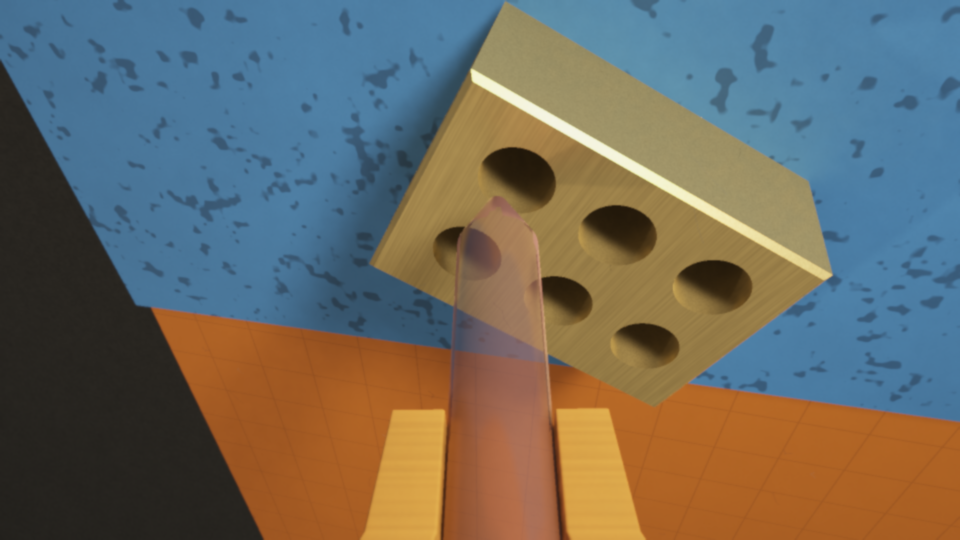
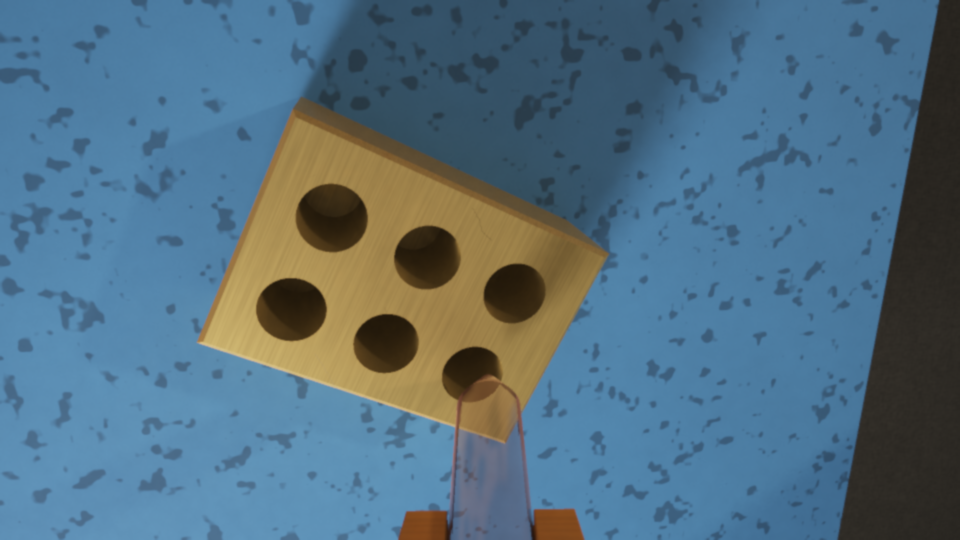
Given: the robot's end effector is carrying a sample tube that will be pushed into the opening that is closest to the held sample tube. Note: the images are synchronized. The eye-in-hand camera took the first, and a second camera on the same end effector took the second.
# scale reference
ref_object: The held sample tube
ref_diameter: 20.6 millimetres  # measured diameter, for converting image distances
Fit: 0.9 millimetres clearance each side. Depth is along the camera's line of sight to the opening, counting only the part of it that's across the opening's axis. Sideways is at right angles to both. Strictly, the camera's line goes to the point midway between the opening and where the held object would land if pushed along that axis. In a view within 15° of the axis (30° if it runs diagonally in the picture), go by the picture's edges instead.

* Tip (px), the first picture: (497, 203)
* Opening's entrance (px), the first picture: (516, 181)
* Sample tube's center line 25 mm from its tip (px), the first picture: (497, 264)
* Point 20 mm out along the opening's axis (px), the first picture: (503, 225)
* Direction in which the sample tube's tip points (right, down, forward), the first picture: [0.01, -0.68, 0.74]
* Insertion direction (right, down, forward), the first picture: [0.21, -0.66, 0.72]
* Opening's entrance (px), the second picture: (472, 374)
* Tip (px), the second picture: (488, 381)
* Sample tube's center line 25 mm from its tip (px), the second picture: (488, 420)
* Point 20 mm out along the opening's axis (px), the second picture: (483, 403)
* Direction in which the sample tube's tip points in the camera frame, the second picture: [0.00, -0.33, 0.94]
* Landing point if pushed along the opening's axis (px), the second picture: (483, 369)
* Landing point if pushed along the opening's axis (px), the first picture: (503, 185)
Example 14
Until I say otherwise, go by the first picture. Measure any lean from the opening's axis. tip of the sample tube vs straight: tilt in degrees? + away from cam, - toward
+3°
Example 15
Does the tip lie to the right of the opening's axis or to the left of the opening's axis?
Left
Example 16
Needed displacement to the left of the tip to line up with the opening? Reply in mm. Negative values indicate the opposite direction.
-3
